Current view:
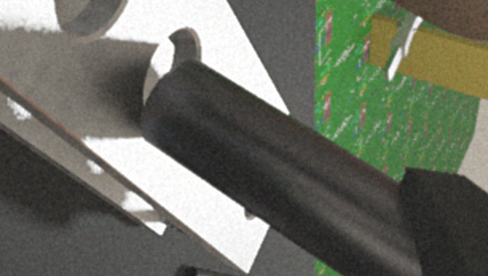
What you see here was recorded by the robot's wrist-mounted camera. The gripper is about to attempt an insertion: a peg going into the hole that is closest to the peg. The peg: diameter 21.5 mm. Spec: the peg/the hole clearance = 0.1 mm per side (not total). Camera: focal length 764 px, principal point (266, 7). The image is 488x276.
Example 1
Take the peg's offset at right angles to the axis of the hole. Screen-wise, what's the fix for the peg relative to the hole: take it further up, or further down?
Take it further up on the screen.

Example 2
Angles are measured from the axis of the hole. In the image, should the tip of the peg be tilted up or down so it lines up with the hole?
down

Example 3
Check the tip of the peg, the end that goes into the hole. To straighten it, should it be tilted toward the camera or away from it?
Away from it

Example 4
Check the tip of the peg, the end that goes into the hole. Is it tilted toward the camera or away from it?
Toward the camera

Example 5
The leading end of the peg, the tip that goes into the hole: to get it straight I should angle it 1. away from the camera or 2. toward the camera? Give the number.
1

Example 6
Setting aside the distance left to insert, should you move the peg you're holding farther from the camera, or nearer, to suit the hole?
Farther

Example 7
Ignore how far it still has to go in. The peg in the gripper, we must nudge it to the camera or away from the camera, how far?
Away from the camera, 4 mm.

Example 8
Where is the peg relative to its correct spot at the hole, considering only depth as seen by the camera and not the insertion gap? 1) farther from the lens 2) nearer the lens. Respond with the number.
2
